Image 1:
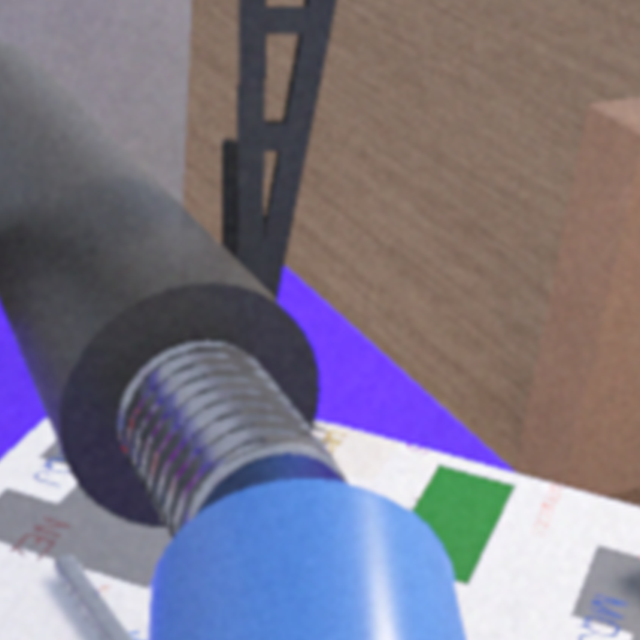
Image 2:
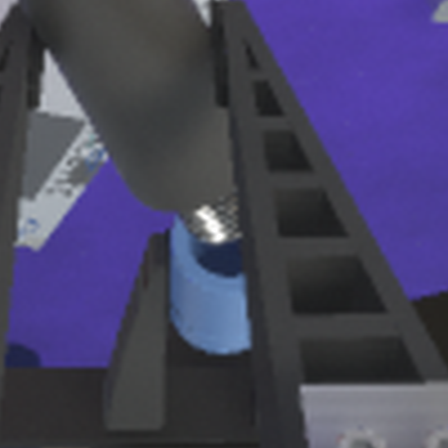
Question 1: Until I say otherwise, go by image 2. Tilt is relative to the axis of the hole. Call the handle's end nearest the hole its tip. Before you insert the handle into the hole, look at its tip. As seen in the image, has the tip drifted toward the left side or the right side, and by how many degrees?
The right side, 19 degrees

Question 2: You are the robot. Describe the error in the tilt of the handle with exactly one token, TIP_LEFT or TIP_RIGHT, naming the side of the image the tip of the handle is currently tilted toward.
TIP_RIGHT

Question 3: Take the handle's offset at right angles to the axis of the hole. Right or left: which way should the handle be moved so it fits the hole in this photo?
right

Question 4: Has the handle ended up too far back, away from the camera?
Yes

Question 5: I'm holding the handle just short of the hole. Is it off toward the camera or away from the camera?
It's off away from the camera.
